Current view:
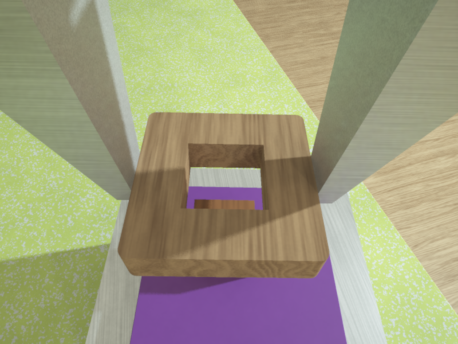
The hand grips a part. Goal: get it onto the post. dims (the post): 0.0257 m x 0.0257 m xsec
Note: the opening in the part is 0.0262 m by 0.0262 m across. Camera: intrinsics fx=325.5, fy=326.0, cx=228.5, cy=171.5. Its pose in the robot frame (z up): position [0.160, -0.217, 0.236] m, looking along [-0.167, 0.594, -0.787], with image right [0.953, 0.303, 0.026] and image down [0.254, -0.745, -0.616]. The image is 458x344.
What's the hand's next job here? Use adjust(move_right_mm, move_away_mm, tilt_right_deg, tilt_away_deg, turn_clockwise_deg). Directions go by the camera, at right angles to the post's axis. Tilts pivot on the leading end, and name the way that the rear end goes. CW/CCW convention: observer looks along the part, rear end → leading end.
adjust(0.0, 0.0, 0, 0, 0)
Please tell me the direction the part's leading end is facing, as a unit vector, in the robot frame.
[0.01, 0.00, -1.00]
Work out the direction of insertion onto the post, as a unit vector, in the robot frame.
[0.00, 0.00, -1.00]
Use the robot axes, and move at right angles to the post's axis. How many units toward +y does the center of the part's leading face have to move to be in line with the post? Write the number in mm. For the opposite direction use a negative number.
0
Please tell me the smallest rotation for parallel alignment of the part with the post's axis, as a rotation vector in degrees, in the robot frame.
[0, 0, 0]
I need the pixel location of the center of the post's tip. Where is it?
(224, 226)
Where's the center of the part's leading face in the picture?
(224, 196)
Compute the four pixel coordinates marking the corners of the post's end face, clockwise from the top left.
(194, 199), (254, 200), (257, 257), (189, 256)
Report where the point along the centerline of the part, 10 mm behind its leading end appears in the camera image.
(225, 179)
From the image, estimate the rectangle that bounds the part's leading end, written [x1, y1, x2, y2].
[126, 136, 319, 278]
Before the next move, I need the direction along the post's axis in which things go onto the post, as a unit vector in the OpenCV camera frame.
[-0.03, 0.62, 0.79]
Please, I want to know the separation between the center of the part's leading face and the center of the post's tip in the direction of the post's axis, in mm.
22
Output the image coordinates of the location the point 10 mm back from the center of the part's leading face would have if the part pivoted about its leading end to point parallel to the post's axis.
(225, 179)
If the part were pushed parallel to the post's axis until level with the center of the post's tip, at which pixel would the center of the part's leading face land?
(224, 226)
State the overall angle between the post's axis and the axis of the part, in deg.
0
